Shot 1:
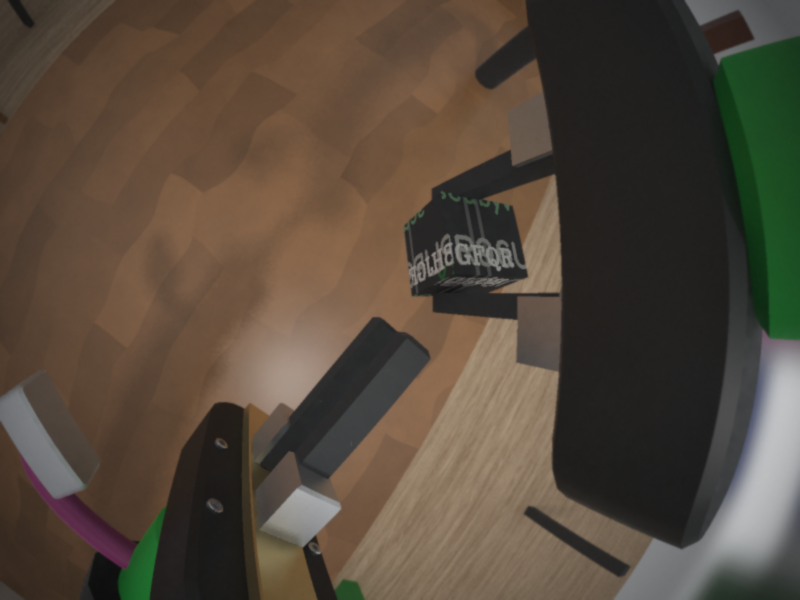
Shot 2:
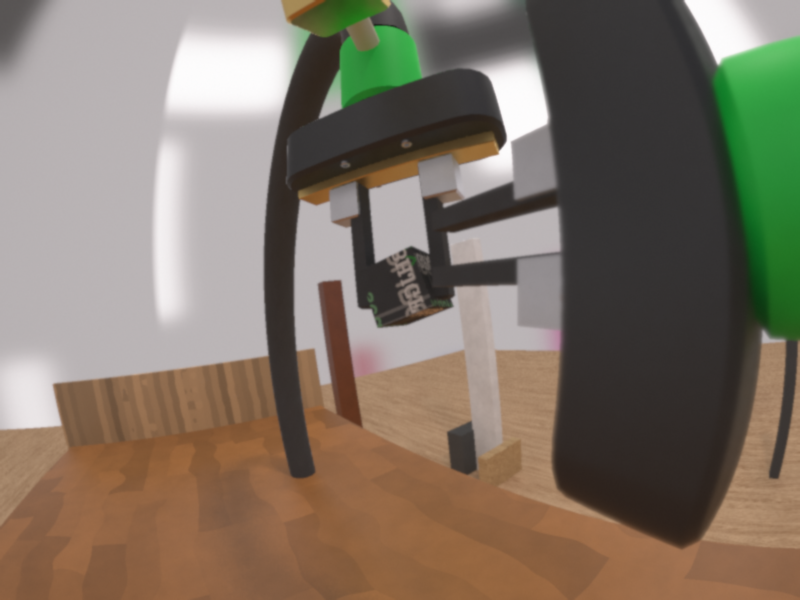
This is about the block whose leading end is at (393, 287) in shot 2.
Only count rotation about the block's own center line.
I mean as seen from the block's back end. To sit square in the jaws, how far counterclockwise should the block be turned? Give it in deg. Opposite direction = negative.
+14
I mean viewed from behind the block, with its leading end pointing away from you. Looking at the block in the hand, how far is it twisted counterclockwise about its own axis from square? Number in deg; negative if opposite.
-14
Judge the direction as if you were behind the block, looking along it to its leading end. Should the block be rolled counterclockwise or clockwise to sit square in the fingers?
counterclockwise
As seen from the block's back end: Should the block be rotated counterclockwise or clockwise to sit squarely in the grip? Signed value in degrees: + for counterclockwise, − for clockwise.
+14
